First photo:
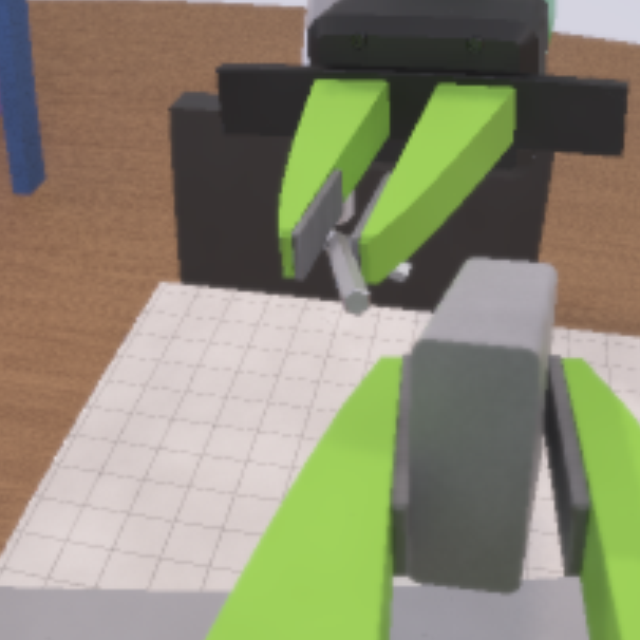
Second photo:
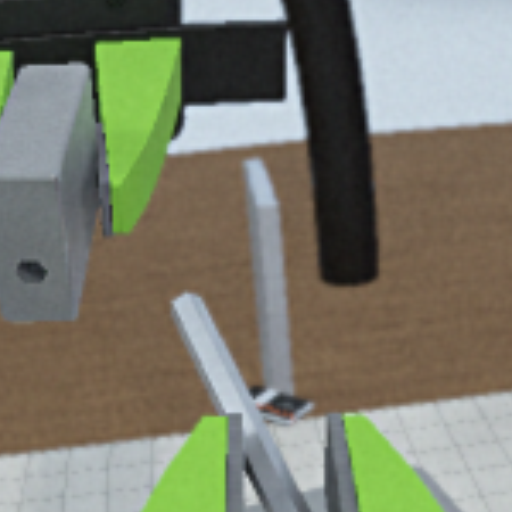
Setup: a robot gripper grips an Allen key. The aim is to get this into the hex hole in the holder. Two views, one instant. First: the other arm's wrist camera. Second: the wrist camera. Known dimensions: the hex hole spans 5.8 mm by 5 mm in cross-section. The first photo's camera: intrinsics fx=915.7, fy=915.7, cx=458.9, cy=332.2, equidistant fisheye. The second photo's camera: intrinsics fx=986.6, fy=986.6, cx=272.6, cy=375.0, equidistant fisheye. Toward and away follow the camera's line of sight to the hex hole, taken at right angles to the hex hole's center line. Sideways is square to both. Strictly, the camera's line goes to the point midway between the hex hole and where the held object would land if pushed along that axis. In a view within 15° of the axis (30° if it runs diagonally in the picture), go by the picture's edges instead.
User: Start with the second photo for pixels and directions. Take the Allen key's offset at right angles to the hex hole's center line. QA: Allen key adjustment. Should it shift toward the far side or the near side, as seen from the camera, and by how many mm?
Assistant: Far side, 11.9 mm
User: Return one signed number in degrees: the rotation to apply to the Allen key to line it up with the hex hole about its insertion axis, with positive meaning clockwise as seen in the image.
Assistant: 23.9
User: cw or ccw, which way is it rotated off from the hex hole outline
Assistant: ccw
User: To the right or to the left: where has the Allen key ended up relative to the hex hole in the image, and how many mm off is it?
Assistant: To the right, 25.4 mm
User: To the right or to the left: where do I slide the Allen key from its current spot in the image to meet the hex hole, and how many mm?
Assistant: To the left, 25.4 mm
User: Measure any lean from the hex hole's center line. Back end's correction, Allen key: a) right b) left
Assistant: b
